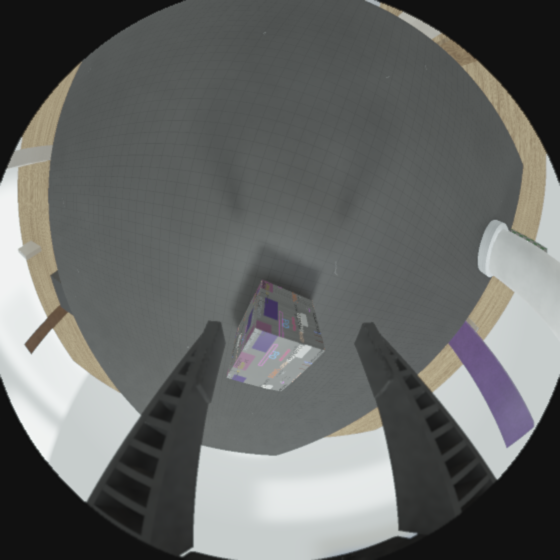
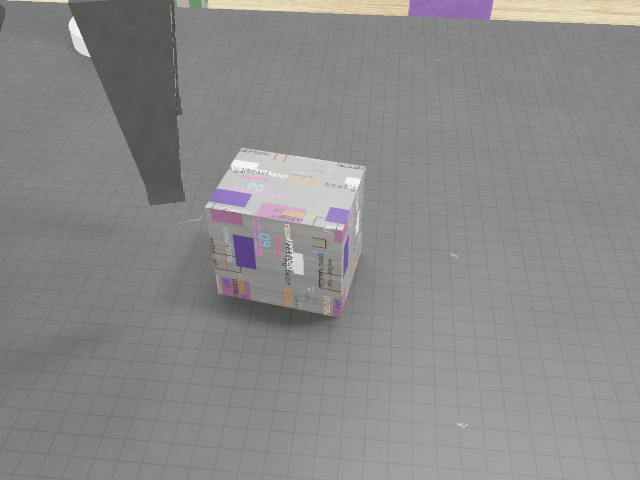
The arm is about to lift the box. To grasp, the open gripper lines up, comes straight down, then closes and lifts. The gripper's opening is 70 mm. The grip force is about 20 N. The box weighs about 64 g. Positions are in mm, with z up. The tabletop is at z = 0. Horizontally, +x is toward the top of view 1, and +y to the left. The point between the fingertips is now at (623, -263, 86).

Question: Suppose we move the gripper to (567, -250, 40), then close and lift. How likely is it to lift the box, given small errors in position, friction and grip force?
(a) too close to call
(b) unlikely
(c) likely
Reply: c

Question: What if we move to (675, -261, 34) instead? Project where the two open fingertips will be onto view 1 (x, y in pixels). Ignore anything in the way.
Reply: (230, 211) and (340, 216)

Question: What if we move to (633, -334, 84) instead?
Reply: (364, 312) and (446, 307)

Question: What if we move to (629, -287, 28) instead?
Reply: (273, 271) and (361, 274)

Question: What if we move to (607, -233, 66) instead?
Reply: (192, 327) and (297, 332)
